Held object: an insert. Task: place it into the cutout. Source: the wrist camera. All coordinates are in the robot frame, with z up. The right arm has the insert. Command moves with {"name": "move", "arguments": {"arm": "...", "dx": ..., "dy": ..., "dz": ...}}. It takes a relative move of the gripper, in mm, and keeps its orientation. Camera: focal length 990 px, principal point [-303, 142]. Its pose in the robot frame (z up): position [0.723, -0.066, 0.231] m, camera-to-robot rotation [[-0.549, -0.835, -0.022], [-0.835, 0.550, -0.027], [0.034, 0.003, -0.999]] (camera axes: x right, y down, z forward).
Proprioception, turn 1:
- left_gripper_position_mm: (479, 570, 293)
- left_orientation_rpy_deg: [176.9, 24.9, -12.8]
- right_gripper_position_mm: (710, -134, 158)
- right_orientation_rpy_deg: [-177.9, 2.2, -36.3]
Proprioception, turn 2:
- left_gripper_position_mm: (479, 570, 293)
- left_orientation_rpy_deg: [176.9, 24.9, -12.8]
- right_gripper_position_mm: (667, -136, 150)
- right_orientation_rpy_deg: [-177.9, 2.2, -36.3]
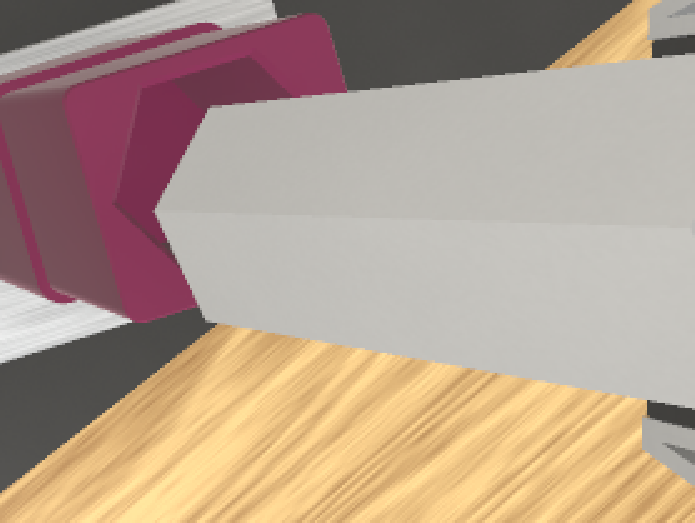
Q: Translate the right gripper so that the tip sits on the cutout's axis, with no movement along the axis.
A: {"name": "move", "arguments": {"arm": "right", "dx": 2, "dy": -8, "dz": 0}}
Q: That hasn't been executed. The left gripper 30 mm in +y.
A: {"name": "move", "arguments": {"arm": "left", "dx": 0, "dy": 30, "dz": 0}}
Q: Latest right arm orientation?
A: [-177.9, 2.2, -36.3]
